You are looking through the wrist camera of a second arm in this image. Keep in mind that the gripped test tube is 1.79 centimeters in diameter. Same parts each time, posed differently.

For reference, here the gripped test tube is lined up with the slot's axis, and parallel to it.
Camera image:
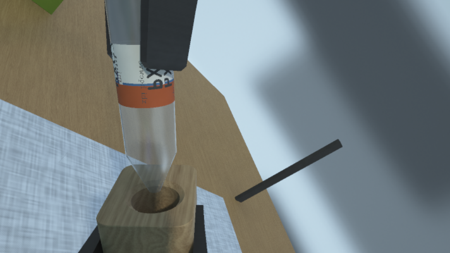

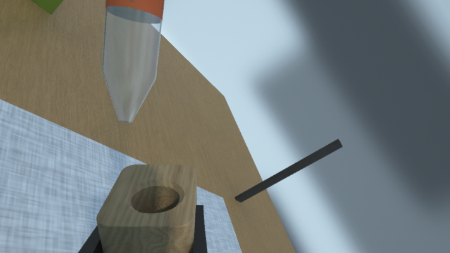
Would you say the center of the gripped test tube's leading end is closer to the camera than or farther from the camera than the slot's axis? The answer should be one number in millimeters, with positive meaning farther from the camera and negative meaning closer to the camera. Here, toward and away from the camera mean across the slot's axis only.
6.6
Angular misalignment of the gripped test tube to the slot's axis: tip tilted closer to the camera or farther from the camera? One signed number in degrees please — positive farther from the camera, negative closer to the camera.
-12
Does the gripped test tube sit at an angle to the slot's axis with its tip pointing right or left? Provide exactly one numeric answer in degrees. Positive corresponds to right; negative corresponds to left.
-11
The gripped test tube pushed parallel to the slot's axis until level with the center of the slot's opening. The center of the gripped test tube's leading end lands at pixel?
(134, 188)
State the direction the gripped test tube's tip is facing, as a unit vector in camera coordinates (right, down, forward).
[-0.15, 0.96, 0.23]

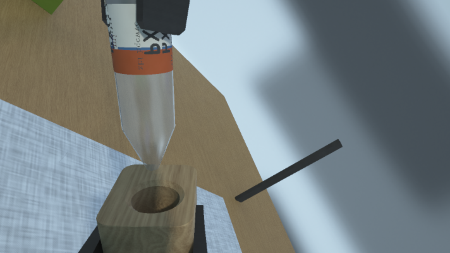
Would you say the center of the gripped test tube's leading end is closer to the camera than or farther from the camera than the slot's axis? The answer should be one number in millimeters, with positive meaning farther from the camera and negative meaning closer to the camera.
0.2
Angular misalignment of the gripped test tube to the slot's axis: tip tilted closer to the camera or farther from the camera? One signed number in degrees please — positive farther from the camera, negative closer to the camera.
0
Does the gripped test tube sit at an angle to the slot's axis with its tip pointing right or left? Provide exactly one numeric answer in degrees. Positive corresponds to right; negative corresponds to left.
0
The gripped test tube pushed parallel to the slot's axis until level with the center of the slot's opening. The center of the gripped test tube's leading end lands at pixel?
(155, 194)
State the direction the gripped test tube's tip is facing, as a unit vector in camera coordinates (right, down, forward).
[-0.01, 0.89, 0.46]

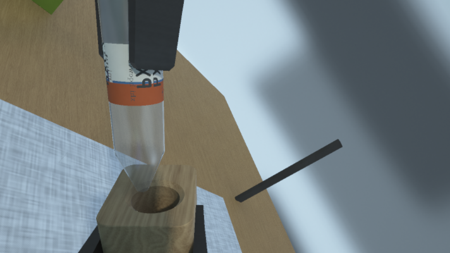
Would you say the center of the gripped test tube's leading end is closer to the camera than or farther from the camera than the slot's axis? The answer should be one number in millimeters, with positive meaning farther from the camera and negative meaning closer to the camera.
2.3
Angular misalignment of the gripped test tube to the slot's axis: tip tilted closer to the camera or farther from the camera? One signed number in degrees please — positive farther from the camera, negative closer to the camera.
-2
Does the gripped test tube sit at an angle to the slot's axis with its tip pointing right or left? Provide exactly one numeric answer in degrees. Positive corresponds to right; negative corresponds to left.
-2
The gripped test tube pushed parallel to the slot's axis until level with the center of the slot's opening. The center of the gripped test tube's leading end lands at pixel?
(143, 193)
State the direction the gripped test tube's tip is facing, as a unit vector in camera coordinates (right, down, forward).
[-0.04, 0.91, 0.42]

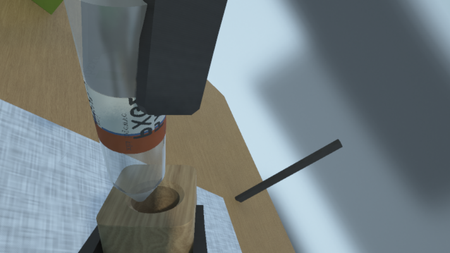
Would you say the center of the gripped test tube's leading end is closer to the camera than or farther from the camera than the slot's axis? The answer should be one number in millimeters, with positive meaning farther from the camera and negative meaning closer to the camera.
-3.8
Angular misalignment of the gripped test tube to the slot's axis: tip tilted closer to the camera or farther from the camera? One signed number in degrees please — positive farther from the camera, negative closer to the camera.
24
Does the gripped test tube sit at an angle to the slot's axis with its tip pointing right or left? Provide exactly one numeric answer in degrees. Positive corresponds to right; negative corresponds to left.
-1
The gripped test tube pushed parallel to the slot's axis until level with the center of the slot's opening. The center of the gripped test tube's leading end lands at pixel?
(140, 202)
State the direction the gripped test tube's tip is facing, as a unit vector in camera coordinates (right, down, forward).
[-0.12, 0.63, 0.77]

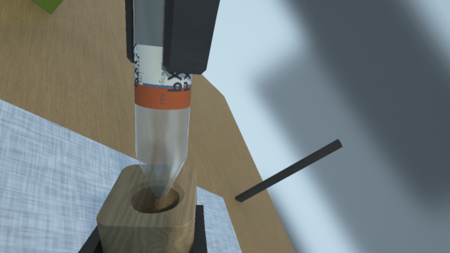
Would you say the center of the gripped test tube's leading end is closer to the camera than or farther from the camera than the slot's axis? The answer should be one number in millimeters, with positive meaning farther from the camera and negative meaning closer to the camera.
-2.5
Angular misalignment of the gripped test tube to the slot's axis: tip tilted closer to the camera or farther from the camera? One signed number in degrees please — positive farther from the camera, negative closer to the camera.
-3
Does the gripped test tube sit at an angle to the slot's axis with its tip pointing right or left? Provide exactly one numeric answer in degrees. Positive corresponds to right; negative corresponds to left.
-5
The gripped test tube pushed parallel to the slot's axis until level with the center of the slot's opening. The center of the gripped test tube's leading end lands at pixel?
(161, 198)
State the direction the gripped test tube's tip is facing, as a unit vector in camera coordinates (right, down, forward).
[-0.08, 0.92, 0.39]

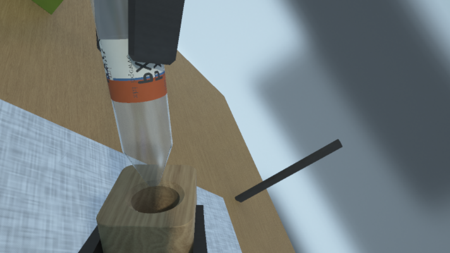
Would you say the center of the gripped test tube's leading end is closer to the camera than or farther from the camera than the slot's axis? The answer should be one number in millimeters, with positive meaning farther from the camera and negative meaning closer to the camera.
1.9
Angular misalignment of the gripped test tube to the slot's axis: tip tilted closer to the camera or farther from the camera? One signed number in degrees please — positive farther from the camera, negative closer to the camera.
1
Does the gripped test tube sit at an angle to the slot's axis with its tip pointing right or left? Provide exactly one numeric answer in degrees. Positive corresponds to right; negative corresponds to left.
3
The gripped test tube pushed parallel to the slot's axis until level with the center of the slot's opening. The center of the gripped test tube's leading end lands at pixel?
(154, 192)
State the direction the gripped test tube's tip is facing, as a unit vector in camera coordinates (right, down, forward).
[0.05, 0.87, 0.48]

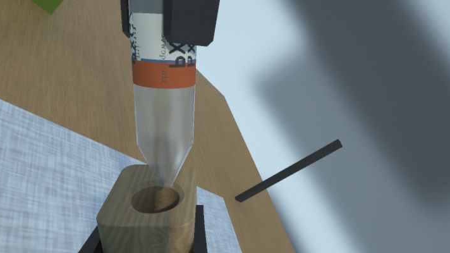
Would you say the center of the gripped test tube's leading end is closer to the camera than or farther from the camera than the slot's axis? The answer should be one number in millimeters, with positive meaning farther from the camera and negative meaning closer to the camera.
-8.5
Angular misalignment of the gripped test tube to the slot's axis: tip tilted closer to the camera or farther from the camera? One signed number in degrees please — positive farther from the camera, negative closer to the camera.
-1
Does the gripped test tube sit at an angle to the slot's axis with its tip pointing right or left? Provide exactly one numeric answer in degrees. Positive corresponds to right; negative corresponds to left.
-3
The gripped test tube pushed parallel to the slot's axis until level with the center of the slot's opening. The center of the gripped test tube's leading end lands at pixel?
(167, 207)
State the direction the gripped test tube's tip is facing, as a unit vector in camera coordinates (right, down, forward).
[-0.05, 0.90, 0.43]
